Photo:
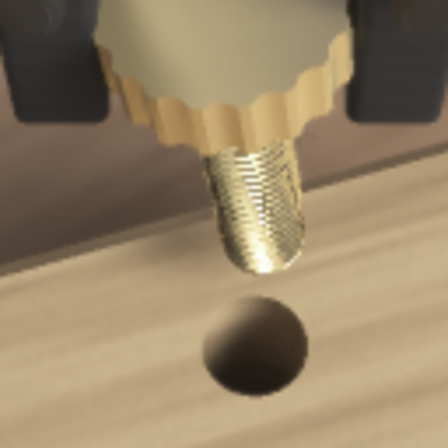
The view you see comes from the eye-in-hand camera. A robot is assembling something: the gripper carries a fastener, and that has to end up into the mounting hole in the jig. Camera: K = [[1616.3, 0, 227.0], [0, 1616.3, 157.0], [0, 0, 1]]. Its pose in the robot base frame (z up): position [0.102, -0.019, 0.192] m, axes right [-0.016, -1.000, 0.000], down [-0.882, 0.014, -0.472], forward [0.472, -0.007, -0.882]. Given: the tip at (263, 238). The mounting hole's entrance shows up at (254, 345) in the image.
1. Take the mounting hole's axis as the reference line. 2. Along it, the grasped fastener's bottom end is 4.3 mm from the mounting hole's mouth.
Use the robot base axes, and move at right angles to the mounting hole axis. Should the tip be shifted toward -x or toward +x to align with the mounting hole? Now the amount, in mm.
6.3 mm -x
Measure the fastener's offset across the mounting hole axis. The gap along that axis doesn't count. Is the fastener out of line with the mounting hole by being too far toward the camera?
No
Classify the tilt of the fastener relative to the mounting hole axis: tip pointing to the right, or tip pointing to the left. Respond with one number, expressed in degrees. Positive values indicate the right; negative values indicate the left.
6
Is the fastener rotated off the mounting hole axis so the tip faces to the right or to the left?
right
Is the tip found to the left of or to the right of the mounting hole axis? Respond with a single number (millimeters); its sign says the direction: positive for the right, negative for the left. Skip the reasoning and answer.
0.3
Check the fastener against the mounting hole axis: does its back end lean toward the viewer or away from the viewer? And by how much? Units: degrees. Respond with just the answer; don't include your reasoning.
1° away
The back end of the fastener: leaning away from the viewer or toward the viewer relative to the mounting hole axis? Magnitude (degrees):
1° away
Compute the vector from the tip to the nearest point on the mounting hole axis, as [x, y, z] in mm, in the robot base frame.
[-6.3, 0.7, 0.0]
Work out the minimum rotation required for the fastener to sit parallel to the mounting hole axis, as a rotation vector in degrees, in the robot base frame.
[6, -1, 0]
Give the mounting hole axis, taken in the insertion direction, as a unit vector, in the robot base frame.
[0.00, 0.00, -1.00]
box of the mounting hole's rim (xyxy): [200, 296, 308, 396]
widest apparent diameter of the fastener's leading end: 83 px
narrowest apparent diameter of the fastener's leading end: 74 px
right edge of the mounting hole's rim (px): (308, 347)
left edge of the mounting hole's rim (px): (200, 343)
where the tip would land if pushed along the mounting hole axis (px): (262, 263)
